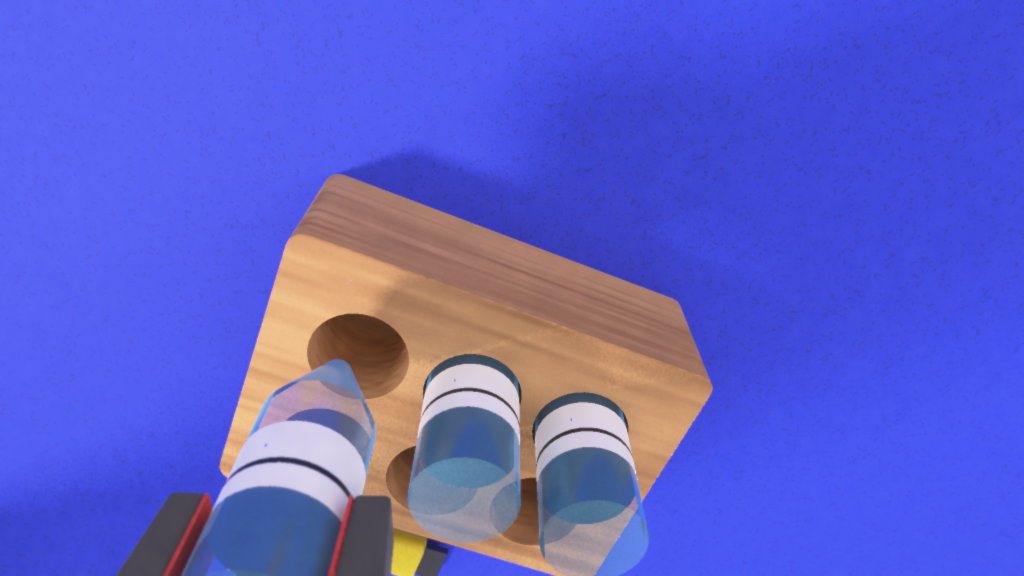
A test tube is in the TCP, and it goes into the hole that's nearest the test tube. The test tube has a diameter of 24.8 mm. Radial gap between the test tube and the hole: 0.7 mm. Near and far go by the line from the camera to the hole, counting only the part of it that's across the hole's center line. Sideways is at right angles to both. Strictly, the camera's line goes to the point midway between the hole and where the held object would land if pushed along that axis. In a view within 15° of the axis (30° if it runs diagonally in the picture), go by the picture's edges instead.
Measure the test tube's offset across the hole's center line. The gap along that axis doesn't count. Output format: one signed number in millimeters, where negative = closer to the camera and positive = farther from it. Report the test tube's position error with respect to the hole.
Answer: -4.2
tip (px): (338, 370)
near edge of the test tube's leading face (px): (341, 360)
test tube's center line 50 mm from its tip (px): (283, 523)
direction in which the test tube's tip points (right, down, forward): [0.00, -0.46, 0.89]
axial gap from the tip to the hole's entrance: 13.7 mm
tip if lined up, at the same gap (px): (348, 388)
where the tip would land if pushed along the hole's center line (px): (349, 340)
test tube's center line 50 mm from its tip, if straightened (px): (283, 523)
